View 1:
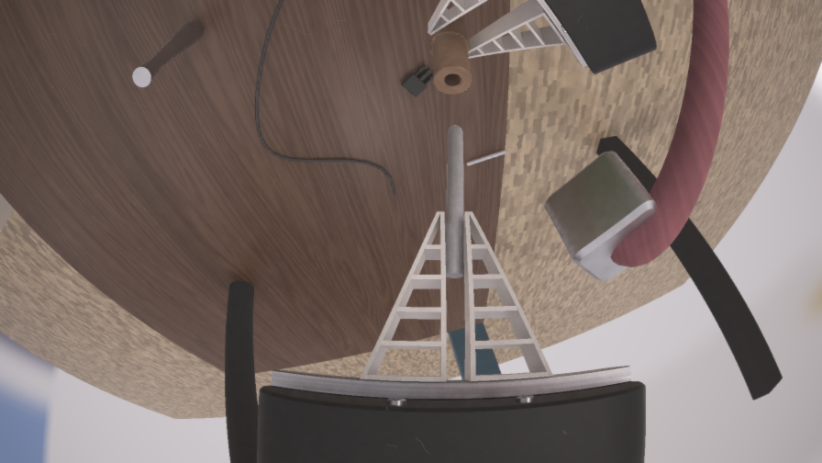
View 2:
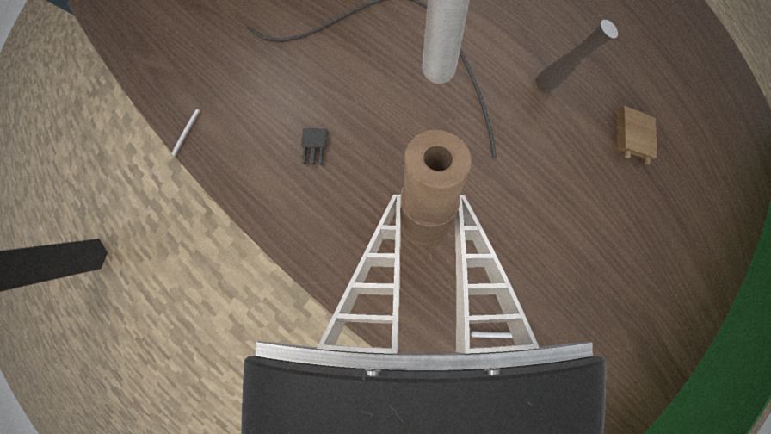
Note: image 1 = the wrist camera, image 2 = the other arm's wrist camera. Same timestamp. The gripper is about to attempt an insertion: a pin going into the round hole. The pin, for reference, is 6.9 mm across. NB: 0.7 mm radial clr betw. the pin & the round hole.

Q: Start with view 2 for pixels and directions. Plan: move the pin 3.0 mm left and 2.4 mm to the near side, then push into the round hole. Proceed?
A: Not yet. That move goes the wrong way. Swing the pin's tail end 2° to the near side, pivoting on its tip. Shift the pin 3.0 mm right and 2.4 mm to the near side. Then slide it straight in.
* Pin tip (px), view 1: [455, 127]
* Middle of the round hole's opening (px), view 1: [452, 81]
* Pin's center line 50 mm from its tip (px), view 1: [454, 227]
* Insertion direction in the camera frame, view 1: [0.03, -0.92, 0.40]
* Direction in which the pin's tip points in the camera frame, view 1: [0.07, -0.91, 0.40]
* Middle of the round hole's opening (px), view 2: [438, 156]
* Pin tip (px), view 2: [437, 78]
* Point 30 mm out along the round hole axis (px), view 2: [451, 82]
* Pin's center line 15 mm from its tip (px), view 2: [445, 20]
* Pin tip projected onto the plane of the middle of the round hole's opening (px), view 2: [429, 148]
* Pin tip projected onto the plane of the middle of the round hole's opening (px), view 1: [451, 86]
